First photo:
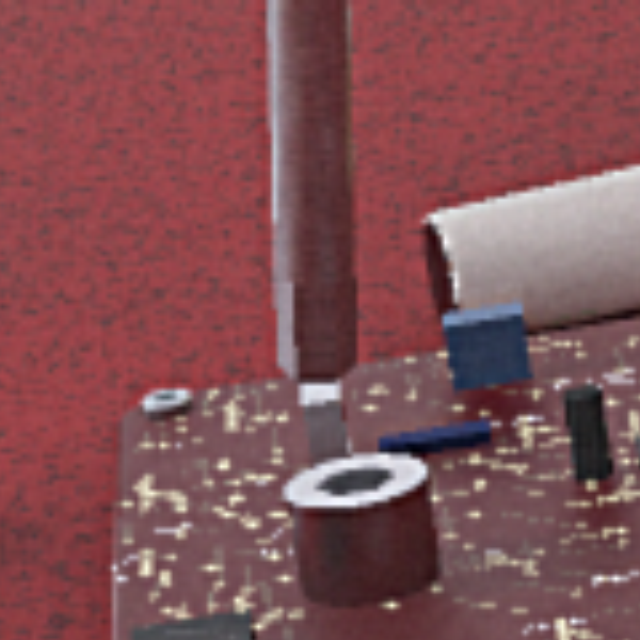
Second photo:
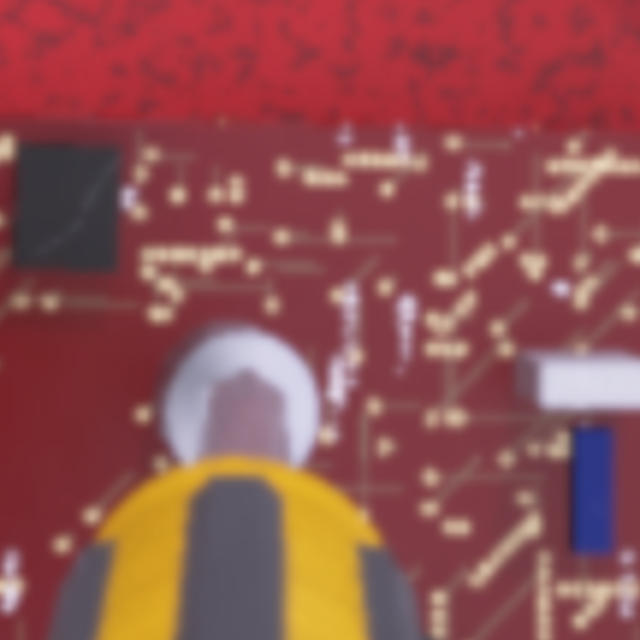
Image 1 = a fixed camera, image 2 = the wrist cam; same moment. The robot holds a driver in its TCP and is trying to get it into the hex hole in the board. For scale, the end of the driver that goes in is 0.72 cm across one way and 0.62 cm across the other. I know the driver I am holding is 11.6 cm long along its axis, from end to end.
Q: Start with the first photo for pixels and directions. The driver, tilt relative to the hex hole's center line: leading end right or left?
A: Left

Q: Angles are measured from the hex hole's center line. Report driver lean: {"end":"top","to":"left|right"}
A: {"end":"top","to":"right"}

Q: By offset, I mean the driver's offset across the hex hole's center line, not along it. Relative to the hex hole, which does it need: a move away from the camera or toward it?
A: away

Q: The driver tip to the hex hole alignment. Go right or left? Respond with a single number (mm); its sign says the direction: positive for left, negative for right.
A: -1.7

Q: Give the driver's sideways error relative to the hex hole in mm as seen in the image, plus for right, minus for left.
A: -1.7 mm

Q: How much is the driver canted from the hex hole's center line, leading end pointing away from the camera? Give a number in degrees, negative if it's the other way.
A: 10

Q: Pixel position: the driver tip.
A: (317,369)

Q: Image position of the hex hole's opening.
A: (355,480)

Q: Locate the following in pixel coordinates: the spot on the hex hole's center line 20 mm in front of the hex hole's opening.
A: (321,269)

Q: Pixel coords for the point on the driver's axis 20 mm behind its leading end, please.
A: (312,163)

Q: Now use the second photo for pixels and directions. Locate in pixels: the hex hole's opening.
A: (242,412)

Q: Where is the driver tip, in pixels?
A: (245,410)

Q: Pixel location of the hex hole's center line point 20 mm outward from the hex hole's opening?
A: (282,448)

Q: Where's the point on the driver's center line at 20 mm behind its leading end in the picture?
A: (243,483)

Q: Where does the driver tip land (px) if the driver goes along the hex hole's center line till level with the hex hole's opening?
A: (224,391)

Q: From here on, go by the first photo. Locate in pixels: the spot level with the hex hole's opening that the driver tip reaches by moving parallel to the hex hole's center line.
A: (337,489)
